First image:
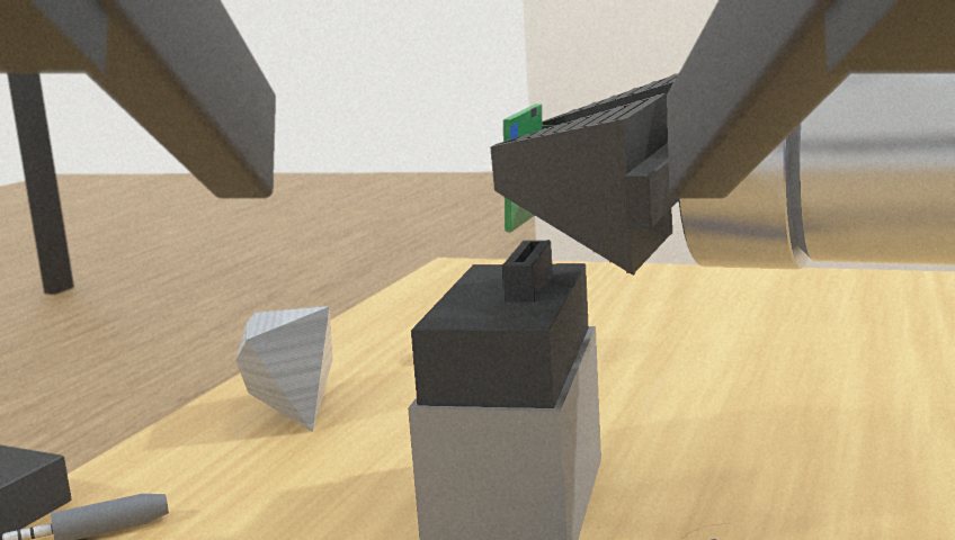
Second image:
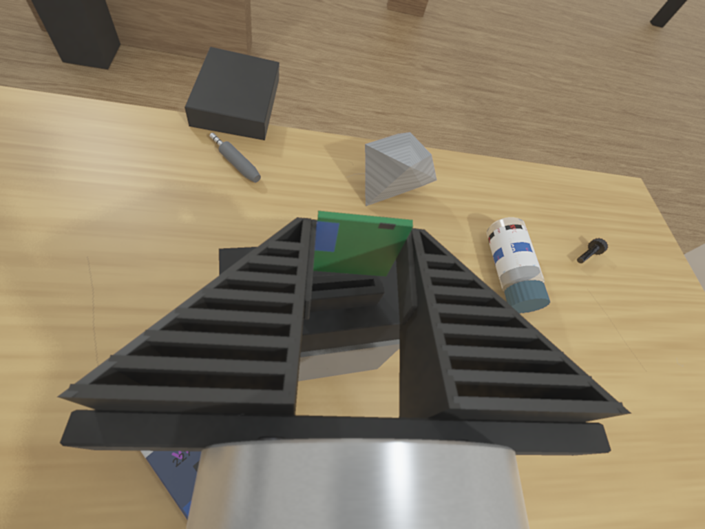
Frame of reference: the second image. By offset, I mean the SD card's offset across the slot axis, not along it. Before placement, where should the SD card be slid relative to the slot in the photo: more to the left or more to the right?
It should be slid more to the left.
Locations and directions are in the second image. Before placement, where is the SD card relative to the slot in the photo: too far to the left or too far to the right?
It's too far to the right.
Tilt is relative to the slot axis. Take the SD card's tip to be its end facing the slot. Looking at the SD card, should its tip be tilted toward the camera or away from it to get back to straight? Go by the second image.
toward
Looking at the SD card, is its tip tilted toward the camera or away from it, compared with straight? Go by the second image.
away
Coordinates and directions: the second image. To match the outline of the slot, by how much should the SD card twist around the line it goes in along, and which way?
Anticlockwise, 11°.
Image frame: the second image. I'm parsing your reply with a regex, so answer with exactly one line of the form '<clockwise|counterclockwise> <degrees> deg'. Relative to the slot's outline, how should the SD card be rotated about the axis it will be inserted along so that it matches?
counterclockwise 11 deg
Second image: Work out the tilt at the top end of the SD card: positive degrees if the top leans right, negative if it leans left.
-2°
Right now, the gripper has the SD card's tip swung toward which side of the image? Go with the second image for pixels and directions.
Right
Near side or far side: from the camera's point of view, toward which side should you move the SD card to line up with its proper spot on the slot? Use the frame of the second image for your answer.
Near side
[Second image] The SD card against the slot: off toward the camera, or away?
away
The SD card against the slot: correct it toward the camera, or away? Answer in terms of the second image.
toward the camera
